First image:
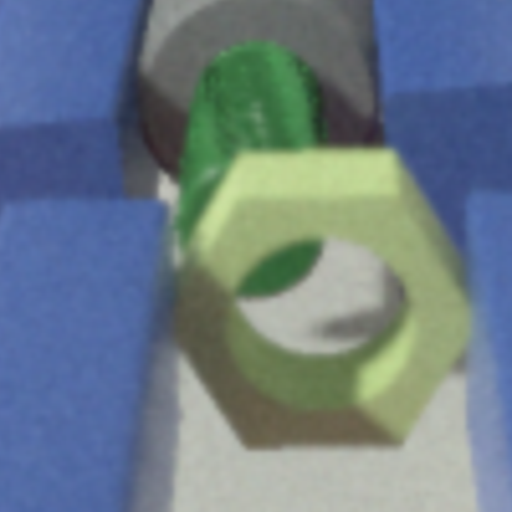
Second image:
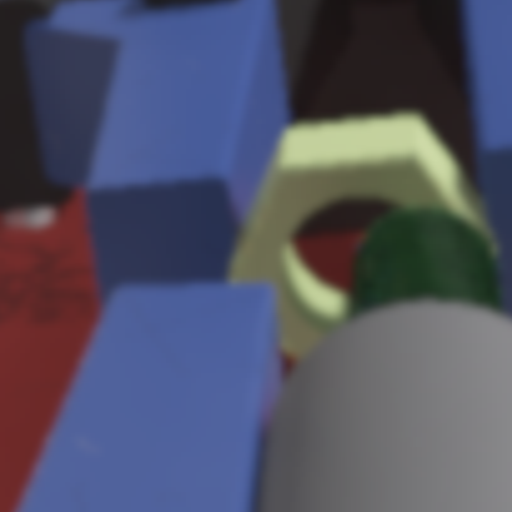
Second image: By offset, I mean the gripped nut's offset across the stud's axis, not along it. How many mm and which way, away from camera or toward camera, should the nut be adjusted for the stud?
1.3 mm toward the camera.
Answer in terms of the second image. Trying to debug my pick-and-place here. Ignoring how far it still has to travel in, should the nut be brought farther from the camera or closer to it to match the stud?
Closer
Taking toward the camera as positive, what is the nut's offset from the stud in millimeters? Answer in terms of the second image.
-1.3 mm
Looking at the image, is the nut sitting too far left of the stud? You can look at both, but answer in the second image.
Yes
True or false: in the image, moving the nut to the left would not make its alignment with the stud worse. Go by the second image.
False
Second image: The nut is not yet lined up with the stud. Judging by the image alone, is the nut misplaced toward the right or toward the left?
Toward the left
